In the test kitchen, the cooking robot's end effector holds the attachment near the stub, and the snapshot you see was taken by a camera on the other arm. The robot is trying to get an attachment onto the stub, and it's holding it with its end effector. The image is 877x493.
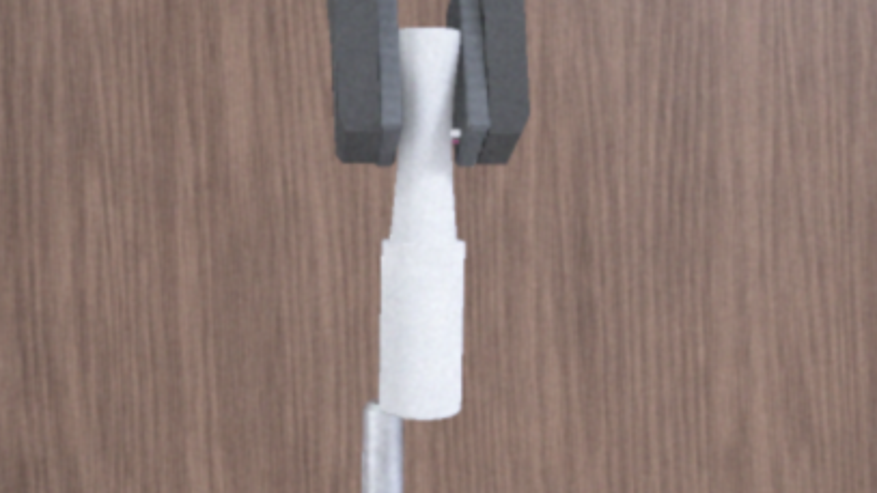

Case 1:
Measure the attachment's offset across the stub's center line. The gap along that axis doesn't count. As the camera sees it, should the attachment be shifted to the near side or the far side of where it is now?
the far side
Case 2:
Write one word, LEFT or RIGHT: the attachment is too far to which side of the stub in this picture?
RIGHT
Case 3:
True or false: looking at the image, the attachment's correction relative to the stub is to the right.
False
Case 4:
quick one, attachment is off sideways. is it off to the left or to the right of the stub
to the right
